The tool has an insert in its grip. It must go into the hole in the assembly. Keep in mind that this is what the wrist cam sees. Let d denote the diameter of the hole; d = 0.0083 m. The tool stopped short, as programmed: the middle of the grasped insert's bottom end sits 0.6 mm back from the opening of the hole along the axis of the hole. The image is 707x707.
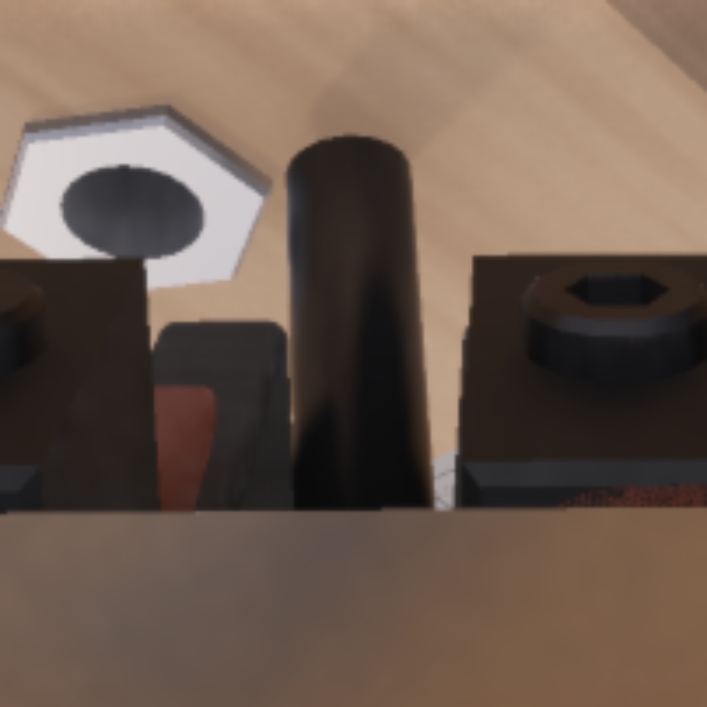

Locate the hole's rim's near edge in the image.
(136, 165)
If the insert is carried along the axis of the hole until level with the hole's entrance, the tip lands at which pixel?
(349, 166)
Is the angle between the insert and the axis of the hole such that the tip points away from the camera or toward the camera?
toward
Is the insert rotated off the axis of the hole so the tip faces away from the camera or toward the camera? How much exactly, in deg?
toward, 4 deg
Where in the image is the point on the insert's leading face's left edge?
(286, 172)
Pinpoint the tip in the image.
(348, 174)
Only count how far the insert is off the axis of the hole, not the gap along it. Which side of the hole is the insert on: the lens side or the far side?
the lens side
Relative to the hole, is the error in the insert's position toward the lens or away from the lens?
Toward the lens
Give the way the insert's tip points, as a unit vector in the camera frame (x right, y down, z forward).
[-0.10, -0.77, 0.63]
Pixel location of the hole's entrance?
(132, 213)
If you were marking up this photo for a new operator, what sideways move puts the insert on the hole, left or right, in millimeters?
Left, 11.9 mm
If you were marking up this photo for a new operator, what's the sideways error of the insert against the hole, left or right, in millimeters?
Right, 11.9 mm
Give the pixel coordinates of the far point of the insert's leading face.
(341, 211)
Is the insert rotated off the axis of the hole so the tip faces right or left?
left
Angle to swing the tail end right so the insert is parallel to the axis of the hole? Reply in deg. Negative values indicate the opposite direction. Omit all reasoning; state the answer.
-6
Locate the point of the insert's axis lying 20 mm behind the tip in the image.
(364, 490)
